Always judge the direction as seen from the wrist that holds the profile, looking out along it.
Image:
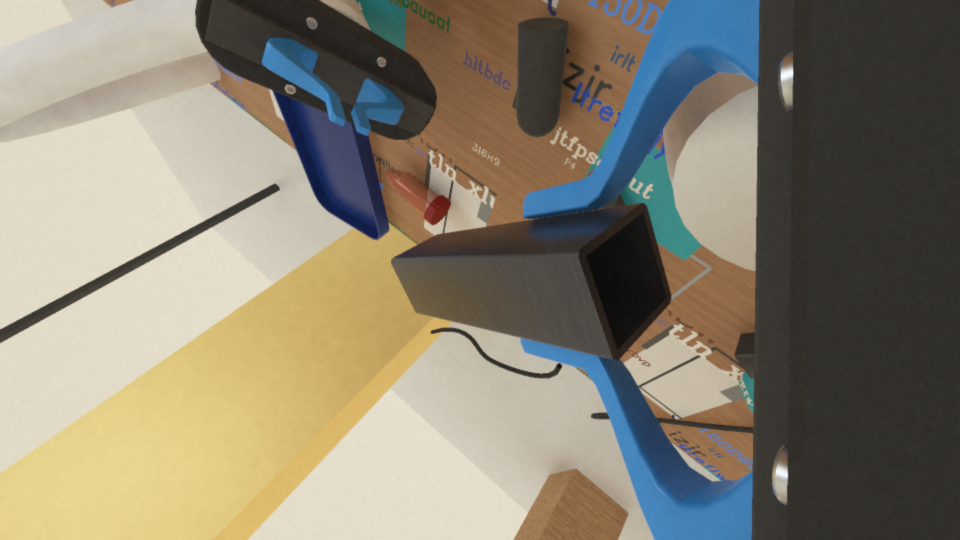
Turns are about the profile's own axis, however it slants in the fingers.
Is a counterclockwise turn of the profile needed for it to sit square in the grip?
No
